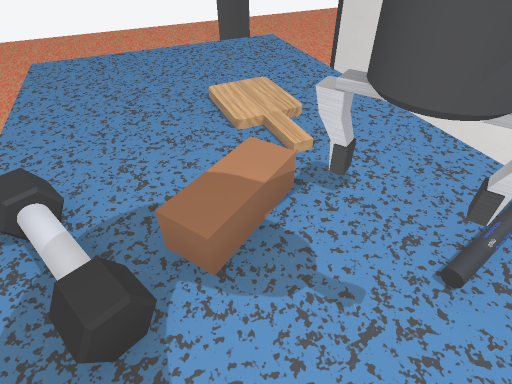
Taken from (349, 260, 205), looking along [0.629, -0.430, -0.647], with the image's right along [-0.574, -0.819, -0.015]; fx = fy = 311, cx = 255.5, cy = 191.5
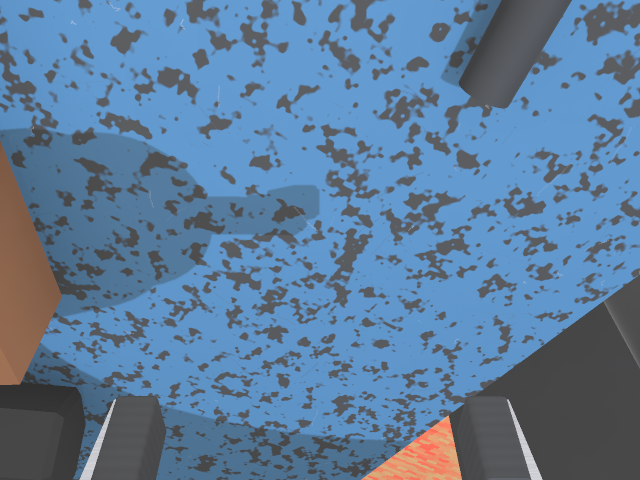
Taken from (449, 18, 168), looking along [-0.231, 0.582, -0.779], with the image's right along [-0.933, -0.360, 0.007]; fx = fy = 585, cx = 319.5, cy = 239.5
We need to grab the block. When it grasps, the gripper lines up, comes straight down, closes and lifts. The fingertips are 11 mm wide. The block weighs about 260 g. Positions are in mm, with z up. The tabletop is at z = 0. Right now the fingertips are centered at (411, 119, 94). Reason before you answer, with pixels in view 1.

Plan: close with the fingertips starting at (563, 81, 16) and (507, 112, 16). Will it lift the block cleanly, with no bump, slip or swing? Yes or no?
Open fingertips: (280, 158) and (292, 198)
Their height above the table: 16 mm
Way in: clear.
The fingers overlap it by 27 mm from their tips.
They meet a corner or a slope.
That's too steep for friction to hold.
Answer: No
